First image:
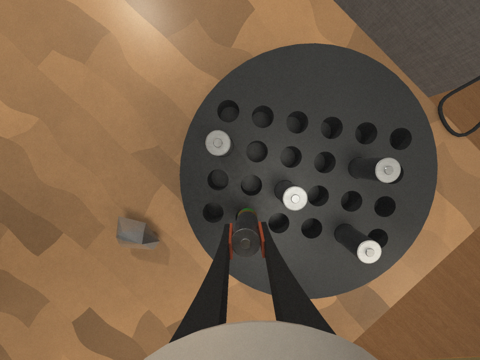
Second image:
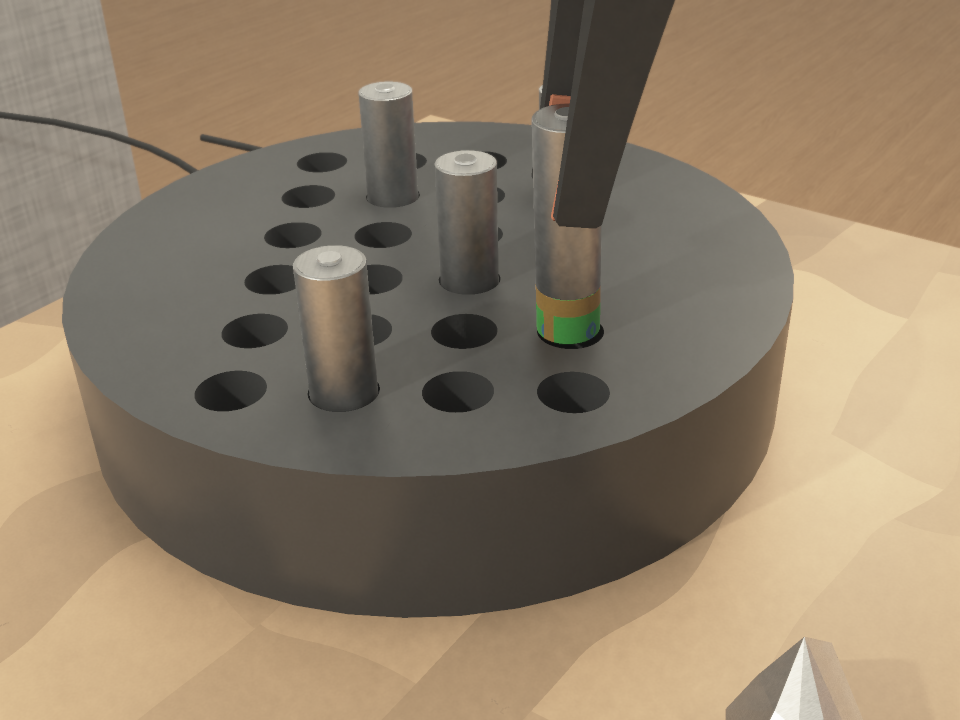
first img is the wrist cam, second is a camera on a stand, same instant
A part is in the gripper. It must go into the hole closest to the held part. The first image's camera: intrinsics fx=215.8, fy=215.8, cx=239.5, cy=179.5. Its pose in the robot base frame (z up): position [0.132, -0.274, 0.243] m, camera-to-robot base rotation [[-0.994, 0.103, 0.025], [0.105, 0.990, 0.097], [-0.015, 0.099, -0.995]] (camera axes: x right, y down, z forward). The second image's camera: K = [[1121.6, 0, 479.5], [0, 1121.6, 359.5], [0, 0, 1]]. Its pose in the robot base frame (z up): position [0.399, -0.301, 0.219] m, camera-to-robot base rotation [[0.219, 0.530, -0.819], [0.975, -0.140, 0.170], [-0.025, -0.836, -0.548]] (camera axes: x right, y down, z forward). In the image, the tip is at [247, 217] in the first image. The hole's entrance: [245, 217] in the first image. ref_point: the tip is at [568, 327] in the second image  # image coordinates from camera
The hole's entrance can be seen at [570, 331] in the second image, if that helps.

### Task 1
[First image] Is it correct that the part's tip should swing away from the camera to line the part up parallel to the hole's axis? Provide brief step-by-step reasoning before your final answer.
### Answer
Tip at [247, 217]
50 mm back along its center line: [246, 235]
If it were straight, that would be at [248, 237]
The difference has a component of 2.2 px toward the camera
At about 1.41 px/mm, that's 2.2 / 1.41 = 1.6 mm
Its rear end leans asin(1.6 / 50) = 2° that way, so its tip points away from the camera
=> no

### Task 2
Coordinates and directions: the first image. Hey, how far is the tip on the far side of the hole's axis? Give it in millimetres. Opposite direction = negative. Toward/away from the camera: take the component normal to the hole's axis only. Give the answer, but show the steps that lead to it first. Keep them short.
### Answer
The first image: tip at [247, 217], hole at [245, 217]
The second image: tip at [568, 327], hole at [570, 331]
Let g be the gap along the axis, d the offset away from the first image's camera, and s the offset to the right in the first image
s ≈ 1.4 mm
In the first image it looks -0.2 mm out along the axis: 0.27 g + 0.96 d - 0.01 s = -0.2
In the second image it looks 1.1 mm out along the axis: 0.85 g + 0.13 d + 0.51 s = 1.1
Solving: g = 0.5 mm, d = -0.3 mm
=> -0.3

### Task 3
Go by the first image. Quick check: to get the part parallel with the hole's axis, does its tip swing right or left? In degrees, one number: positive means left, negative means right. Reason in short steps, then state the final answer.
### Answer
Tip at [247, 217]
50 mm back along its center line: [246, 235]
If it were straight, that would be at [248, 237]
The difference has a component of 2.6 px left
At about 1.45 px/mm, that's 2.6 / 1.45 = 1.8 mm
Its rear end leans asin(1.8 / 50) = 2° that way, so its tip points right
=> 2
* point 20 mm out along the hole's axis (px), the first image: [246, 224]
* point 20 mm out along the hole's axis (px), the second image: [571, 270]
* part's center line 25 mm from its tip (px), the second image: [567, 252]
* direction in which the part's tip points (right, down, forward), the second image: [0.05, 0.81, 0.58]
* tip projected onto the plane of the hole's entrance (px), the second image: [568, 328]
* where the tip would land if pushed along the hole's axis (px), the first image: [247, 217]
